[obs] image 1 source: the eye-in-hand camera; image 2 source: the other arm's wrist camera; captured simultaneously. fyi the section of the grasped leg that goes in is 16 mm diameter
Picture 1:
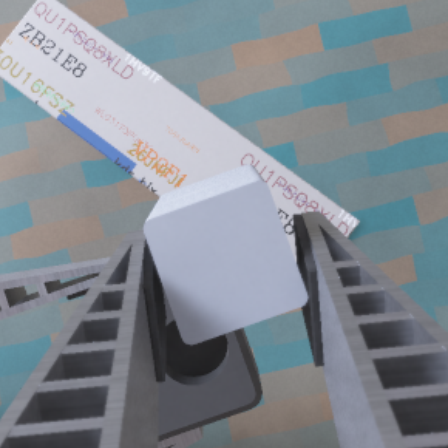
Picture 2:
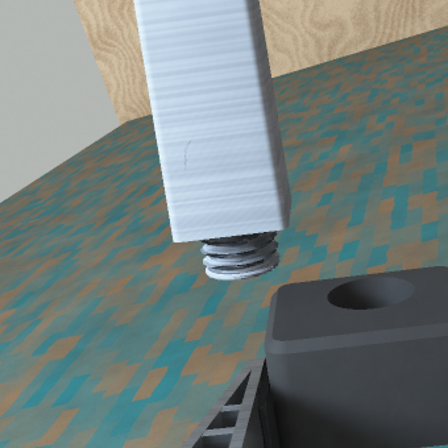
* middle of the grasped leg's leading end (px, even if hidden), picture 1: (222, 224)
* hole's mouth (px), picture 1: (192, 350)
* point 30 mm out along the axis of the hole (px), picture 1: (189, 376)
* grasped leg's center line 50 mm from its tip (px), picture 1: (223, 241)
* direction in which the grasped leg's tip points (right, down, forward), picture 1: [0.04, 0.00, 1.00]
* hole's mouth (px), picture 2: (370, 292)
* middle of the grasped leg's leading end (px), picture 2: (243, 267)
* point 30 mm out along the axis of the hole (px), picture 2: (353, 134)
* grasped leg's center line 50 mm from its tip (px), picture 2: (201, 16)
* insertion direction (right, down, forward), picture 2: [0.13, 0.93, 0.35]
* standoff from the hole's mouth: 2 mm
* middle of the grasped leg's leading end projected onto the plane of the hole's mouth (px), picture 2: (245, 279)
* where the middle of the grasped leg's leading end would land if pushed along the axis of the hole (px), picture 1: (222, 223)
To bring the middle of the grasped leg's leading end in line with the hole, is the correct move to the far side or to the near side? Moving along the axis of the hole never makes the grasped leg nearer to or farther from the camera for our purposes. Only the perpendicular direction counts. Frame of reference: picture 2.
near side
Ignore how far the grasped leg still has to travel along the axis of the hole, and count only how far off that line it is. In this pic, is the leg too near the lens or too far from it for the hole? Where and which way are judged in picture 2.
Too far
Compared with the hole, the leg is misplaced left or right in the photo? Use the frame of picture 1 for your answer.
Right
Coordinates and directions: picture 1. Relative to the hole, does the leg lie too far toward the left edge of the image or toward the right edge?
It lies too far toward the right edge.
